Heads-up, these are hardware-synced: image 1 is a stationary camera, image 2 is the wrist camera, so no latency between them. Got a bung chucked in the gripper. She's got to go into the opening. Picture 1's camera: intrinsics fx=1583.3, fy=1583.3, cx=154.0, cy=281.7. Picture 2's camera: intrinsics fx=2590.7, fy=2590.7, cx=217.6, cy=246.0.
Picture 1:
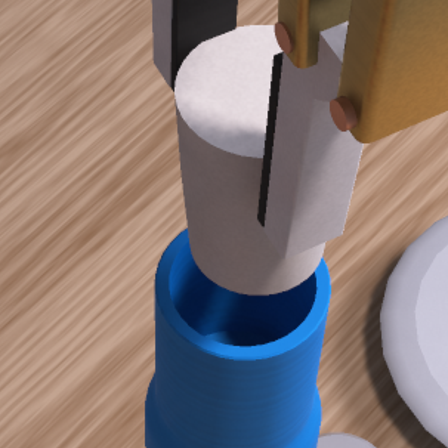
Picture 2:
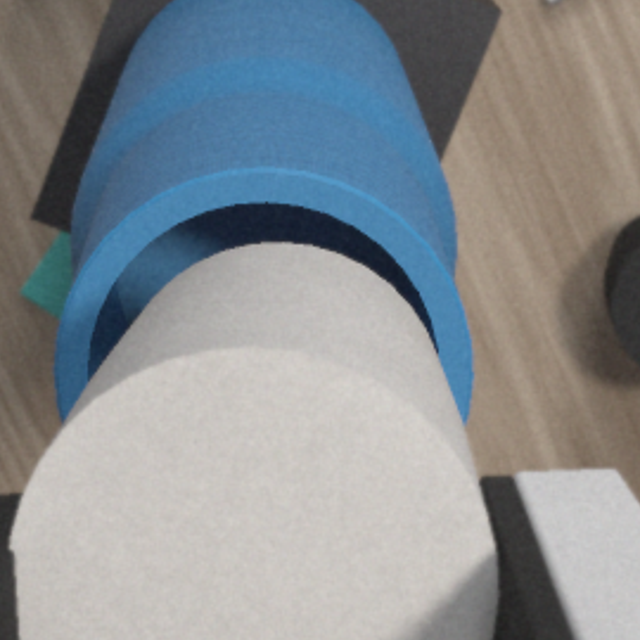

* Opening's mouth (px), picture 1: x=242, y=283
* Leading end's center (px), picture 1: x=257, y=240
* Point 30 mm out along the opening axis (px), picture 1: x=249, y=192
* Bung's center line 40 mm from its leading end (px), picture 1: x=263, y=97
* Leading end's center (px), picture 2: x=278, y=404
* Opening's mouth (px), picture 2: x=263, y=375
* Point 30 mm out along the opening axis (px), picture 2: x=263, y=480
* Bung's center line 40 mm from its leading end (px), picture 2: x=253, y=575
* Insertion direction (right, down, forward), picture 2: [0.02, -0.20, 0.98]
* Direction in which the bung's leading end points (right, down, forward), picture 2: [0.06, -0.20, 0.98]
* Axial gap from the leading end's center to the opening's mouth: 15.4 mm
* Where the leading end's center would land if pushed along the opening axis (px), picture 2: x=277, y=355
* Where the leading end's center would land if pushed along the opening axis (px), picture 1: x=253, y=284

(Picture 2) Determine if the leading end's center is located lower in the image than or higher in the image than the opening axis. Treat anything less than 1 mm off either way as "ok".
Higher

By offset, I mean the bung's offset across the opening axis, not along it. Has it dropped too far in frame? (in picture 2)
No

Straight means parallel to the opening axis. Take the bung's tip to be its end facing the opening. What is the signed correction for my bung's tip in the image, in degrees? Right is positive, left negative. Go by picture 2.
-3°

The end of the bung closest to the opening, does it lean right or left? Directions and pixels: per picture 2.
It leans right.

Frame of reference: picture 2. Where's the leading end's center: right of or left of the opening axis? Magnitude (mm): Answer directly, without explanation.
Right, 1.2 mm

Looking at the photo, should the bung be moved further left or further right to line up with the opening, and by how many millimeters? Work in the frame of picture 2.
Further left, 1.2 mm

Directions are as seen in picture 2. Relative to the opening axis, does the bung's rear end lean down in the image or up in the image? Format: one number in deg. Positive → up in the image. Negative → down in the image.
0

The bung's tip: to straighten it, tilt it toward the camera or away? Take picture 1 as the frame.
Away, by 2°.

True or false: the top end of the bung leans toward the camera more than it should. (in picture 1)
False

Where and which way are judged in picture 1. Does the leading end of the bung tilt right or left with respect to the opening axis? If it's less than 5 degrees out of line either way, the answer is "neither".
neither
